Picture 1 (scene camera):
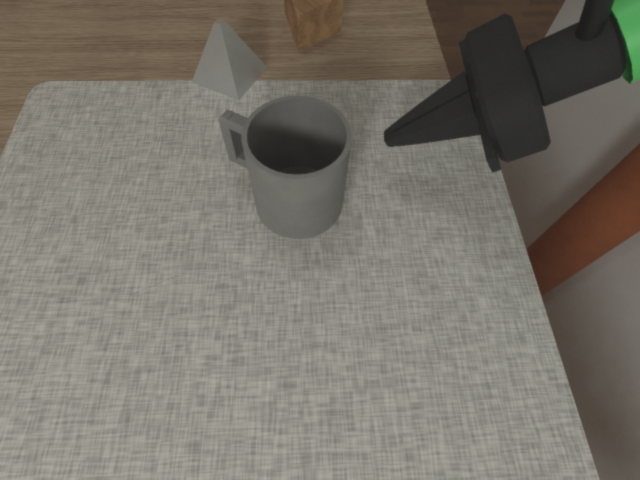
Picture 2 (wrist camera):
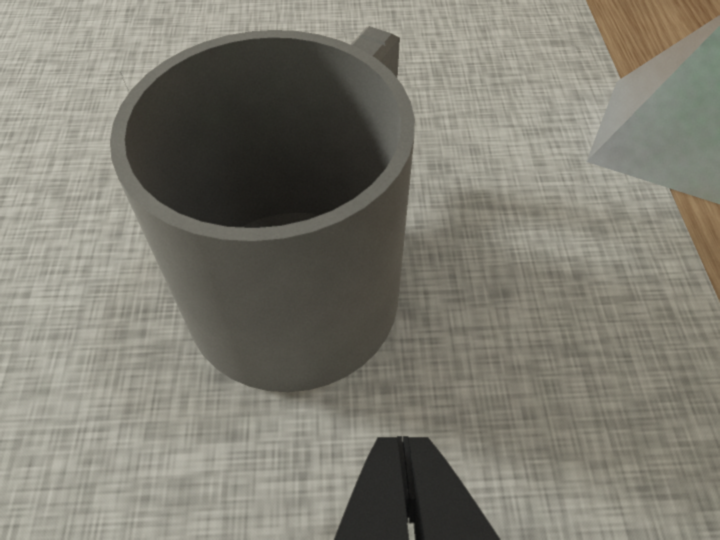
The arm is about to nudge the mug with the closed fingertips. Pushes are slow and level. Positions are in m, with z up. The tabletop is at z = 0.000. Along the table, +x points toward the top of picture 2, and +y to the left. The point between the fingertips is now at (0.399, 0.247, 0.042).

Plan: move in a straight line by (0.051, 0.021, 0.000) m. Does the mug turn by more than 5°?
No.

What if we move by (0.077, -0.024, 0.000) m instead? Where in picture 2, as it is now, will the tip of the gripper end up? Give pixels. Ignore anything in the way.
(469, 201)

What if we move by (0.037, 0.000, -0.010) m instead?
(395, 330)

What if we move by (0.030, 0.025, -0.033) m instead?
(312, 385)

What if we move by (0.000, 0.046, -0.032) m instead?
(232, 485)

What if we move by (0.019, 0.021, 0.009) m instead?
(313, 356)

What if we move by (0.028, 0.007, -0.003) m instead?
(372, 349)

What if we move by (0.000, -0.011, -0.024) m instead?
(437, 477)
